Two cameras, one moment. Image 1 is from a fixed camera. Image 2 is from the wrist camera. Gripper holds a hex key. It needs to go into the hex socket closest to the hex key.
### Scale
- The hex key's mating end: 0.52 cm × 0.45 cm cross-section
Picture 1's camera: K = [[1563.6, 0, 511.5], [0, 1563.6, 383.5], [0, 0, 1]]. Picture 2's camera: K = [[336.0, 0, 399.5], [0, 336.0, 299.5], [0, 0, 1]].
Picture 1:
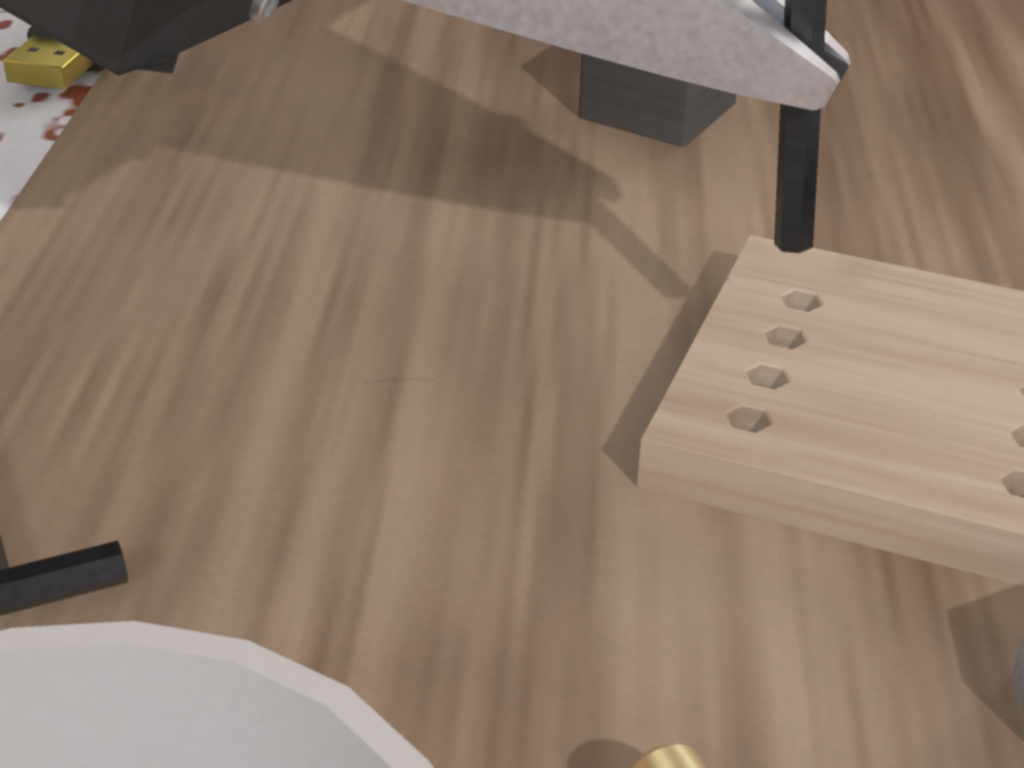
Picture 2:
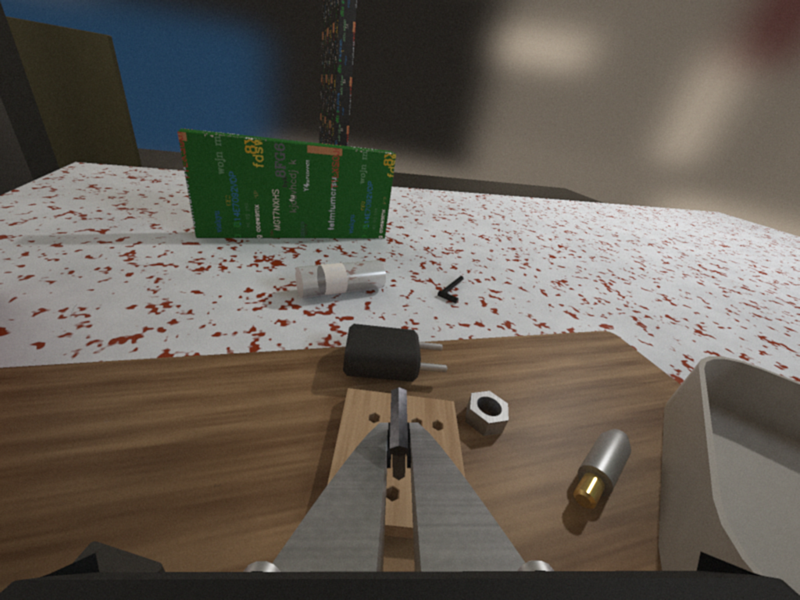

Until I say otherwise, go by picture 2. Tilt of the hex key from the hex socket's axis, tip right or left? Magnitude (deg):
Right, 7°
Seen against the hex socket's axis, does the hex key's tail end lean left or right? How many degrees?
Left, 7°
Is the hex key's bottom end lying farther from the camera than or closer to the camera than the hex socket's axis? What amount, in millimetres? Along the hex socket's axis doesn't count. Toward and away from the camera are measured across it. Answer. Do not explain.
Closer, 0.5 mm
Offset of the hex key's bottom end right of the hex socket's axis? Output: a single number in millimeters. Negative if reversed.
0.5
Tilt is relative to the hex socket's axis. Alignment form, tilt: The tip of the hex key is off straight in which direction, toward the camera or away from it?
The tip is off straight by 8° away from the camera.
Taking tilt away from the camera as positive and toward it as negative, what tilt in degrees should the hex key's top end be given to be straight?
+8°
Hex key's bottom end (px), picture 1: (793,247)
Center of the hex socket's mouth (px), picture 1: (785,336)
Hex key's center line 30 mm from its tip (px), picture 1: (804,20)
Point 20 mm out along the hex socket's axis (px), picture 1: (804,208)
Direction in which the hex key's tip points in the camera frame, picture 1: [0.03, 0.90, 0.43]
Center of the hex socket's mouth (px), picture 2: (392,493)
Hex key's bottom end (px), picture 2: (398,473)
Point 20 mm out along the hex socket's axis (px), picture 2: (400,462)
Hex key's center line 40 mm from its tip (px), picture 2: (398,406)
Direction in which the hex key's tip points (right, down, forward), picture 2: [0.00, 0.80, 0.60]
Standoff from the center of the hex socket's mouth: 14.2 mm
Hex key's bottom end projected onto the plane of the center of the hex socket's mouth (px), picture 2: (393,495)
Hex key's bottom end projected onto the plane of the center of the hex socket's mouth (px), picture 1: (780,336)
